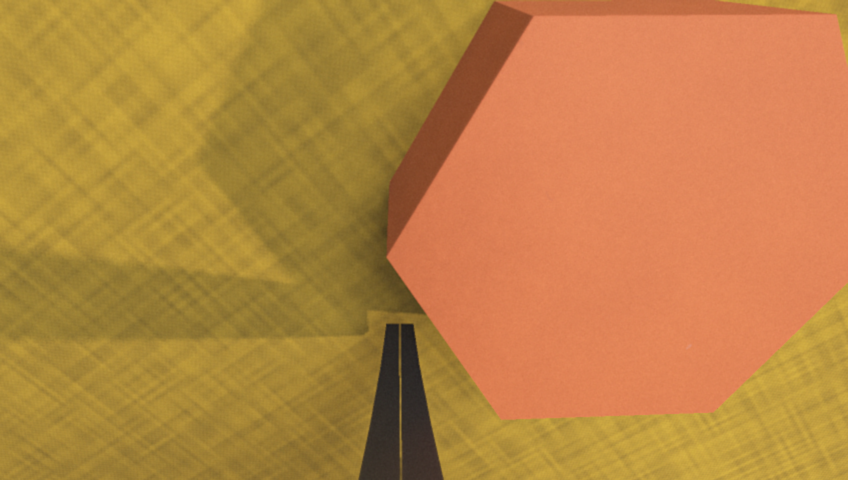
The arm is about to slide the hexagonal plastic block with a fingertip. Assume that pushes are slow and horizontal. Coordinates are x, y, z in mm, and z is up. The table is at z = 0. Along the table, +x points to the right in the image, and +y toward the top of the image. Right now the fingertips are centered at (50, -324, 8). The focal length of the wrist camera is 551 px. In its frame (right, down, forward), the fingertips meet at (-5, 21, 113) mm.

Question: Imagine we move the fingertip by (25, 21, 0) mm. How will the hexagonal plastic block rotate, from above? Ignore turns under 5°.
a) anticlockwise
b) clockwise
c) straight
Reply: c

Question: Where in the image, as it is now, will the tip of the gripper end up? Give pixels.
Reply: (528, 244)

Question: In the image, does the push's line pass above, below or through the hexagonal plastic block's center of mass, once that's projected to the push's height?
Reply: Through it

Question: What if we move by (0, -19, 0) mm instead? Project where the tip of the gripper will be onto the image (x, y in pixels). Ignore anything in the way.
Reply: (401, 410)

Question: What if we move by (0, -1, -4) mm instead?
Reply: (401, 333)
